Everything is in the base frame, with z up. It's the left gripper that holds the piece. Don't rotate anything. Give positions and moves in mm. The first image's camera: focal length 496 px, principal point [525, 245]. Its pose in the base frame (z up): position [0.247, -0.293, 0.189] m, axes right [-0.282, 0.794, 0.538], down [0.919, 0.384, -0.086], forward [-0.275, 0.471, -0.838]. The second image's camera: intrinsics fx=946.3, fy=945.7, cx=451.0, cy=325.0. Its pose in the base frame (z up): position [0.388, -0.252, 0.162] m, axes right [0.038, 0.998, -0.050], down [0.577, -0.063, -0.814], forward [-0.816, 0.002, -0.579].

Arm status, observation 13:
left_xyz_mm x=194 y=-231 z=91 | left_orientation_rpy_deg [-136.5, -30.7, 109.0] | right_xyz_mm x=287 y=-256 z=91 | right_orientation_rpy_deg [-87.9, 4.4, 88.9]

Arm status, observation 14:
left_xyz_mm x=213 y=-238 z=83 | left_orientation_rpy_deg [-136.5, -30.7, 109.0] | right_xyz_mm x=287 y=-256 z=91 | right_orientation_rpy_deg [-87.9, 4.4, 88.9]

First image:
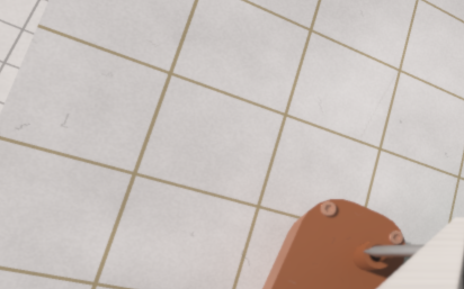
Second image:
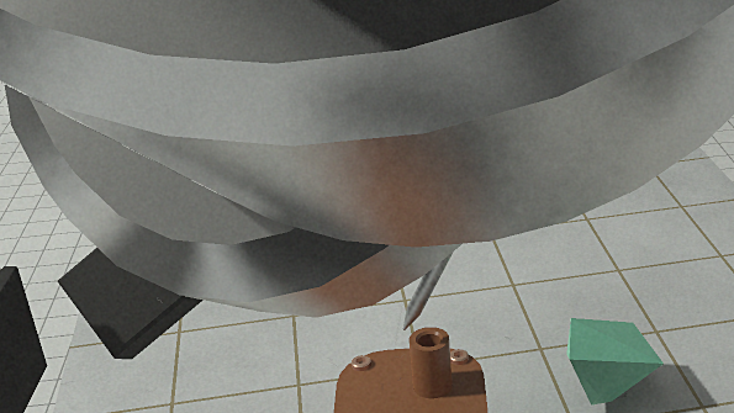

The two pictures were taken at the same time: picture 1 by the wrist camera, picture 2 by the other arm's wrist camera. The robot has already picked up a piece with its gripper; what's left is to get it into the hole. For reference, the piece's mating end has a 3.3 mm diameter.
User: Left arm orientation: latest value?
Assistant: [-136.5, -30.7, 109.0]

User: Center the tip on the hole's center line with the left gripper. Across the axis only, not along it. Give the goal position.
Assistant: x=211 y=-233 z=83

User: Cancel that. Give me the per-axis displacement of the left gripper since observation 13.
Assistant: x=19 y=-7 z=-8
